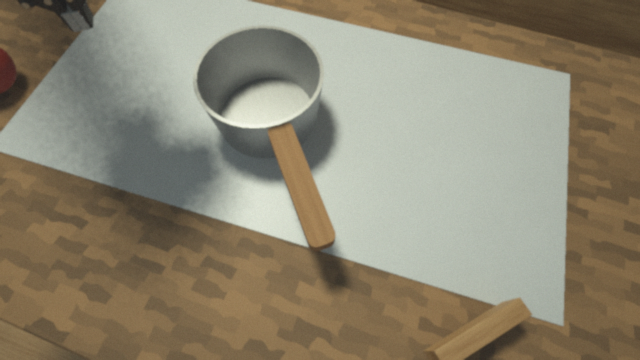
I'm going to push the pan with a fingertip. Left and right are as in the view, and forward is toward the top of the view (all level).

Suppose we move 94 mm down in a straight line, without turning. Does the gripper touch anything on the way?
No
